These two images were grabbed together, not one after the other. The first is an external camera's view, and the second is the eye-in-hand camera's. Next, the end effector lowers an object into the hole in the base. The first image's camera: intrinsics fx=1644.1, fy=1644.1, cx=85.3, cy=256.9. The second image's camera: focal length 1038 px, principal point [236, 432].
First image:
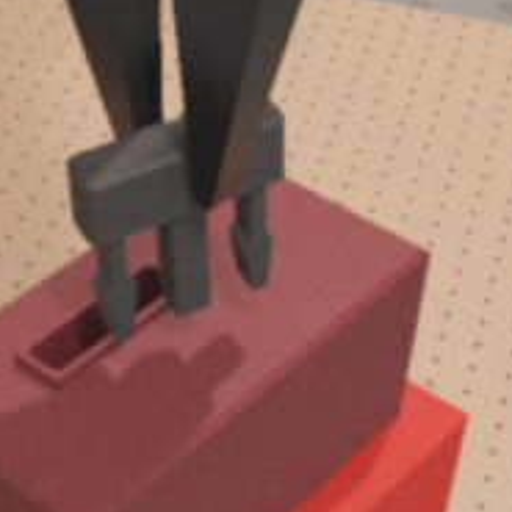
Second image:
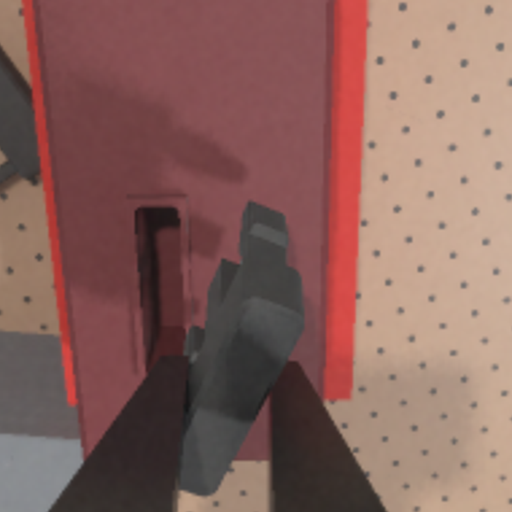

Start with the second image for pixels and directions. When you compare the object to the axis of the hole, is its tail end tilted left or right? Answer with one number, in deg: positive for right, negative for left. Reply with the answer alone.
0
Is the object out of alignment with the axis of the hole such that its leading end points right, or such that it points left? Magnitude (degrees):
0°
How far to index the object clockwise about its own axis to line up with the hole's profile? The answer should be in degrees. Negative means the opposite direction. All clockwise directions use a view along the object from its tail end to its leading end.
-24
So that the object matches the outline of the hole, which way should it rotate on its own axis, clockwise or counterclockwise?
Counterclockwise
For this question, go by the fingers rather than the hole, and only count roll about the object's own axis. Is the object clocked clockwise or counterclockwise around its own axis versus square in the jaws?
Clockwise
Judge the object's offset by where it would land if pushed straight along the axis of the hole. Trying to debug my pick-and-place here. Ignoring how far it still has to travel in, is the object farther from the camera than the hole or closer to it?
Closer
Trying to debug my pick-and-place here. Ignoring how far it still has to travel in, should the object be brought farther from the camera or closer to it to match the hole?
Farther
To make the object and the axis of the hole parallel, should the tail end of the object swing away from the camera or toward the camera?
Toward
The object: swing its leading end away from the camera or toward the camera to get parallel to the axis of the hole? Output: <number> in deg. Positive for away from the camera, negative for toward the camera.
7
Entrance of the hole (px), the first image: [105, 316]
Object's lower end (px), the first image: [185, 301]
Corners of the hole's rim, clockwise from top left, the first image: [24, 351], [149, 263], [182, 282], [57, 373]
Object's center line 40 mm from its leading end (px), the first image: [176, 142]
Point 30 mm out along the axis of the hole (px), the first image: [109, 195]
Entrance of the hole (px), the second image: [161, 295]
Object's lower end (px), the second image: [233, 278]
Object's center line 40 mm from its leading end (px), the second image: [227, 402]
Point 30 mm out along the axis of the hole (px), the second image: [150, 362]
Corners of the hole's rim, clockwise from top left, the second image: [133, 206], [179, 205], [187, 377], [145, 378]
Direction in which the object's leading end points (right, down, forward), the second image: [0.02, -0.61, 0.79]
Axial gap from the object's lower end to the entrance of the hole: 8 mm
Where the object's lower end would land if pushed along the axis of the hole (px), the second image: [233, 263]
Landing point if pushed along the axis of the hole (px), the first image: [183, 333]
